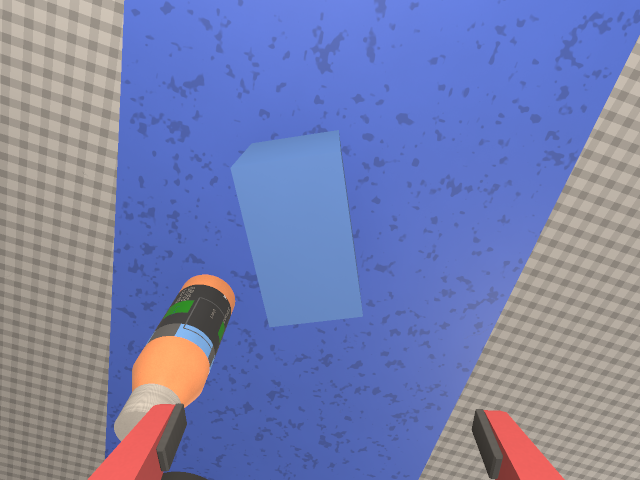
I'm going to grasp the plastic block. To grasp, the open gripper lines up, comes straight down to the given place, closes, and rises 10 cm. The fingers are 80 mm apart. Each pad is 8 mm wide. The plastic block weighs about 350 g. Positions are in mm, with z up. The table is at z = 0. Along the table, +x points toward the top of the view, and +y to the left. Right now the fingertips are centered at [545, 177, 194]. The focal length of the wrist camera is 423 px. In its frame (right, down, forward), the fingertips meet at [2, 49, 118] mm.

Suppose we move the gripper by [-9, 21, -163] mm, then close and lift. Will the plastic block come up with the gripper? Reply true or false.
true
